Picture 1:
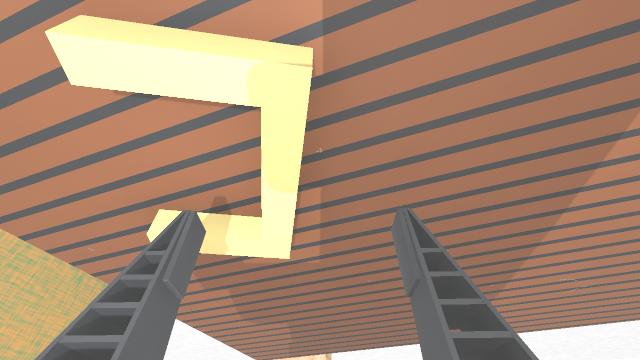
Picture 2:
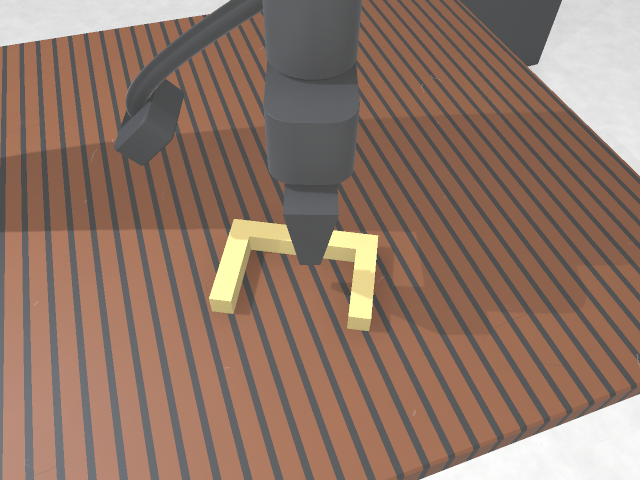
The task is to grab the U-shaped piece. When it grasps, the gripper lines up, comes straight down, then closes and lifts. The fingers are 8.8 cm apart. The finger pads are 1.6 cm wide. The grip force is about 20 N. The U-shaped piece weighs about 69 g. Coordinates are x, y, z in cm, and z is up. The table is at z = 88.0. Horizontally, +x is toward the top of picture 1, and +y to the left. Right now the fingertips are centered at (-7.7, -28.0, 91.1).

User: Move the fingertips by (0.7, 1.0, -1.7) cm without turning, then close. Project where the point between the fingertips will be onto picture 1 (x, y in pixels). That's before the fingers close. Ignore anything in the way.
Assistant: (278, 183)

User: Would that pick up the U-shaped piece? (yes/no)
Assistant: yes

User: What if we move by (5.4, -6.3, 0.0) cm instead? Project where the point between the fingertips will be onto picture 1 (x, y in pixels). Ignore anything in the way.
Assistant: (481, 117)

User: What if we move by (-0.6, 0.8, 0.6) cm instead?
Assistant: (281, 239)

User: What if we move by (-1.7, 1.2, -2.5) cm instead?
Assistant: (280, 203)

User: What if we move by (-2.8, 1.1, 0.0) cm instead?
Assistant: (280, 252)
